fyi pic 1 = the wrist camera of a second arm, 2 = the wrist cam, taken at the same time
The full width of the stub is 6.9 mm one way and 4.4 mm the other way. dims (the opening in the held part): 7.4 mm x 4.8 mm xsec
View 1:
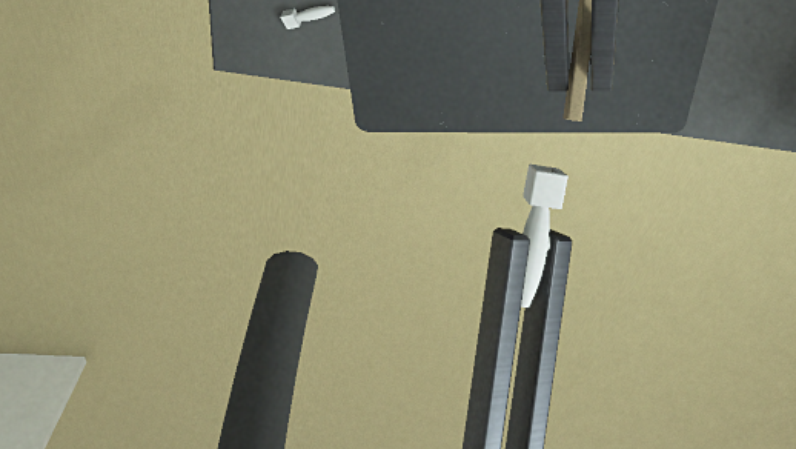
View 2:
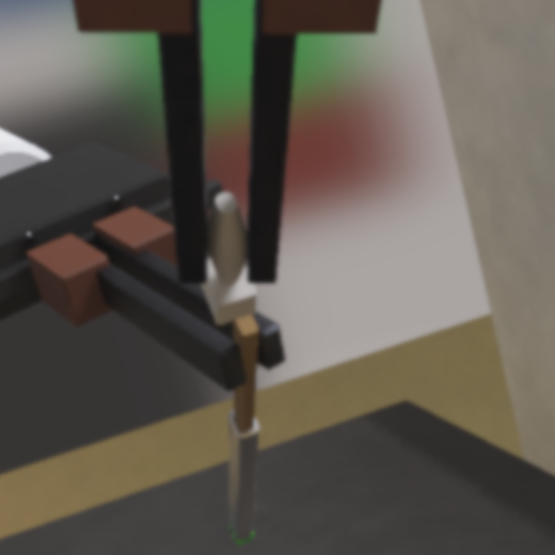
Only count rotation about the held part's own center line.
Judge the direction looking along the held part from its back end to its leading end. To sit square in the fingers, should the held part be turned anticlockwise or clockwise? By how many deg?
20° clockwise
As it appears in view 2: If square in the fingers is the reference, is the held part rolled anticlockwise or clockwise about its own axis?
Anticlockwise
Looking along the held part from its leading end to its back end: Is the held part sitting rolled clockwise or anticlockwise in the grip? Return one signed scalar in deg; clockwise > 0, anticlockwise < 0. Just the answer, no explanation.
20
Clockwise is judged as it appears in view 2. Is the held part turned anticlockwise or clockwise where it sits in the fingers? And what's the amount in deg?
20° anticlockwise
